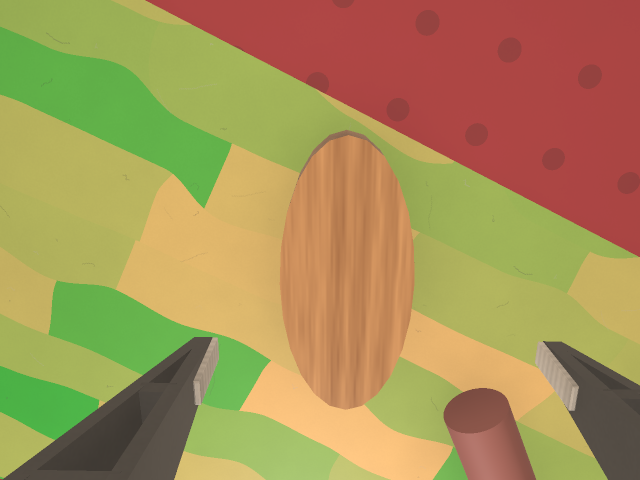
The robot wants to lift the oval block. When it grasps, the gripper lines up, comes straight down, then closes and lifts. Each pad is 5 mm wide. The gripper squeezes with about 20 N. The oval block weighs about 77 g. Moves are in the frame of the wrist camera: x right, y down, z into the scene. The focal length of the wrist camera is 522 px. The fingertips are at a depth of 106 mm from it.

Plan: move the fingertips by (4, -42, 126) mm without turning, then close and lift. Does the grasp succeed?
Yes

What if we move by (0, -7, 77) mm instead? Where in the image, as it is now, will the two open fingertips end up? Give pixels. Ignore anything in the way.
(261, 281) and (444, 283)

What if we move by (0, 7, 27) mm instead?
(239, 354) and (491, 358)
